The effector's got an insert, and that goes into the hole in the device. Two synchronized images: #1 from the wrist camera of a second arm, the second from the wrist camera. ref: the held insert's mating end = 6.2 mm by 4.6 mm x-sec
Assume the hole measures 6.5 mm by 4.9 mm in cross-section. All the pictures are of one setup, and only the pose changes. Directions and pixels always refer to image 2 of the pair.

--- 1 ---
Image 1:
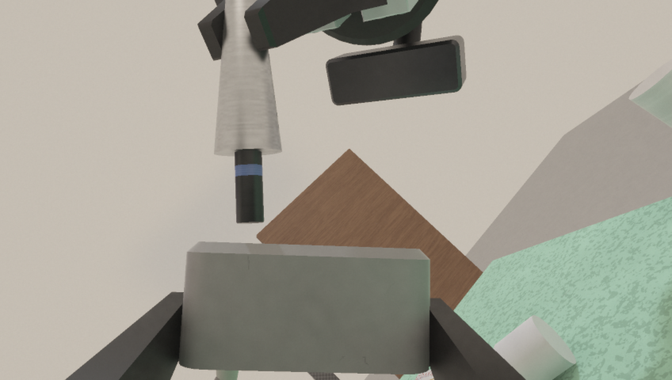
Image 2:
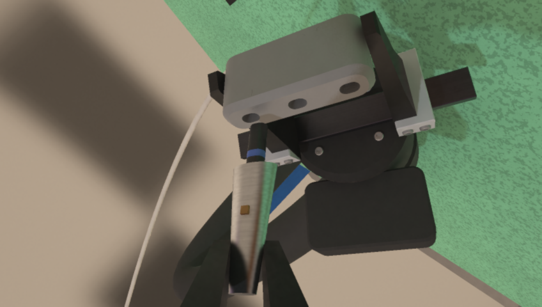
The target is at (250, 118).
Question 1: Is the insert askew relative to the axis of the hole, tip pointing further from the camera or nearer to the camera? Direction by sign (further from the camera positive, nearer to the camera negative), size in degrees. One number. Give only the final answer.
-2

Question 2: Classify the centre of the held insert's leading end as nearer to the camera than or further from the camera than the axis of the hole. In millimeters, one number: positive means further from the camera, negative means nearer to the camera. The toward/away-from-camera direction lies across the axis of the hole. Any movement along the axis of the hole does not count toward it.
-1

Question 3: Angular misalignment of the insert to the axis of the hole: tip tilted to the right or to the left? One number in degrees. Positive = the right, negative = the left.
+4

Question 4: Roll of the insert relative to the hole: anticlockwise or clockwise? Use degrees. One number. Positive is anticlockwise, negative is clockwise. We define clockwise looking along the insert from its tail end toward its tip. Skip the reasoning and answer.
0

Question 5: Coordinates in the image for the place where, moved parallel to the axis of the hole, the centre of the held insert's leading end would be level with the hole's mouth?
(259, 115)

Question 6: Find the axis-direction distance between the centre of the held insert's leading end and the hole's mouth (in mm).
5

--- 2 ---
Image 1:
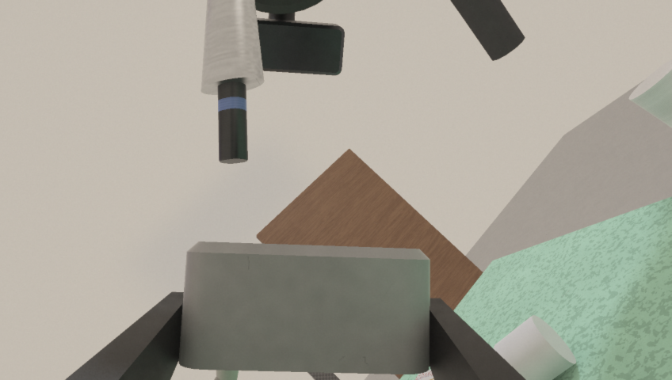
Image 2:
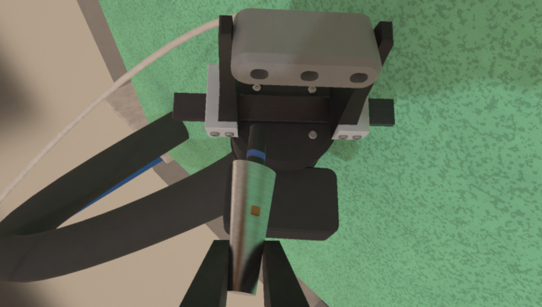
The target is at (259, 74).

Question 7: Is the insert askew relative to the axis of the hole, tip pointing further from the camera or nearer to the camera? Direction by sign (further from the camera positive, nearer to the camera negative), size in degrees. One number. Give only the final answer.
0

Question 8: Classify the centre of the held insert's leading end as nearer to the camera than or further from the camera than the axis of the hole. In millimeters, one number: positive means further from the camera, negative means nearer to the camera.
+9

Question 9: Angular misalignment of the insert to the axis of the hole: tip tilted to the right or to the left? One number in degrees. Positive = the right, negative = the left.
+5

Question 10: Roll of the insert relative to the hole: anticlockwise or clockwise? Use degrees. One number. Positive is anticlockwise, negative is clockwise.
-28

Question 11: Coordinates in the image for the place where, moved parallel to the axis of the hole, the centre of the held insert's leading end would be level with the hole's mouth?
(259, 91)

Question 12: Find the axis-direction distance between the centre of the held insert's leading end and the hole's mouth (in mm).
17

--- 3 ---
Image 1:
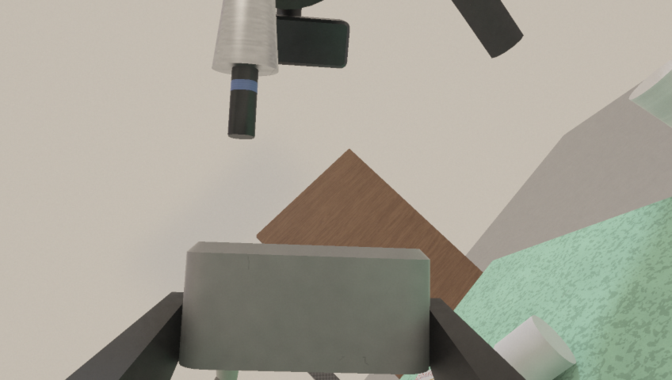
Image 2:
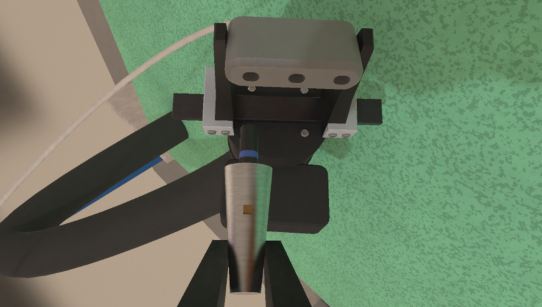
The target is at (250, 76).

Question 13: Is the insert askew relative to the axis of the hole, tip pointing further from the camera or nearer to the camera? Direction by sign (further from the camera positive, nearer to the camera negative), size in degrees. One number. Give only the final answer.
0

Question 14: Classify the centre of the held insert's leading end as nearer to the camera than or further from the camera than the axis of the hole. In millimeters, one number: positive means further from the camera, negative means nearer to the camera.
0

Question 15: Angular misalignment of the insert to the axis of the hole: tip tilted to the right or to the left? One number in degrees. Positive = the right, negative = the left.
0

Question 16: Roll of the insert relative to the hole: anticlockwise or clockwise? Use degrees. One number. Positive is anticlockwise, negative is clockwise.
0

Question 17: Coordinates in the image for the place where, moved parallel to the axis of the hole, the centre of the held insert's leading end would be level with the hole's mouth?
(250, 76)

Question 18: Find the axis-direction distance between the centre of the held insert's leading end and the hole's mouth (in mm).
24
